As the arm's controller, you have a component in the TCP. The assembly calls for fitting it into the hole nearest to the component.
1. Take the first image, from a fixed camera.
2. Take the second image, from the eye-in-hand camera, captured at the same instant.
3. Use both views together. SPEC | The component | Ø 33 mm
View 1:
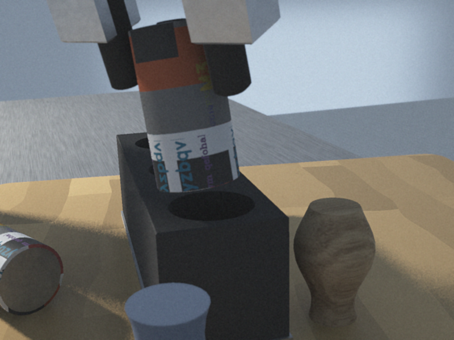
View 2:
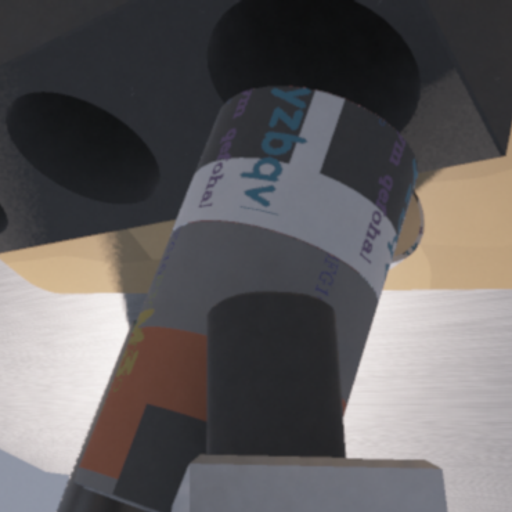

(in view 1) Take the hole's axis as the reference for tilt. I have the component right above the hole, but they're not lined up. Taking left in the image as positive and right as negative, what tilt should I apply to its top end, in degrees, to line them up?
-7°
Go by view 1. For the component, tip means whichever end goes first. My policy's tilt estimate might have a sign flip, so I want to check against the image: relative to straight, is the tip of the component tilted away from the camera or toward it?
The tip is tilted toward the camera.
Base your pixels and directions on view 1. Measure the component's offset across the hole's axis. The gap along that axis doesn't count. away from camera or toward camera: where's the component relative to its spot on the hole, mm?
toward camera, 2.3 mm
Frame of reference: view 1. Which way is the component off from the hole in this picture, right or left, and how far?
Left, 4.6 mm
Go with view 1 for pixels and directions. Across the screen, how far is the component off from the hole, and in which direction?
4.6 mm to the left
